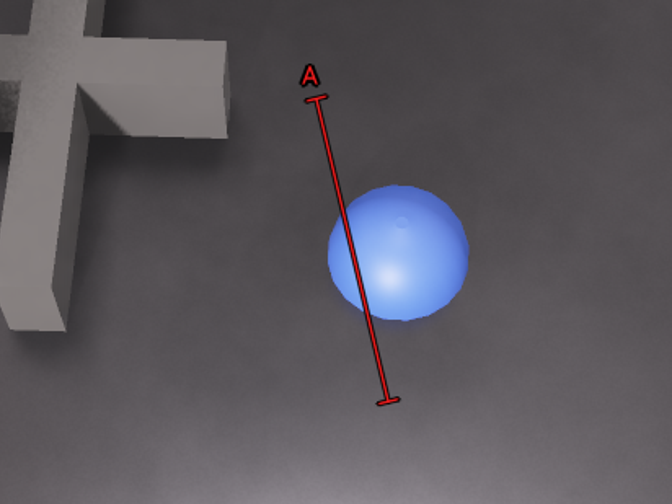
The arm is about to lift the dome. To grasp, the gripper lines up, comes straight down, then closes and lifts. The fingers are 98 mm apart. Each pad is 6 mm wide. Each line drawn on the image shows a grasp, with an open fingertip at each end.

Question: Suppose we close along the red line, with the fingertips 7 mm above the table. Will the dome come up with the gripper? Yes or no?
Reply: No
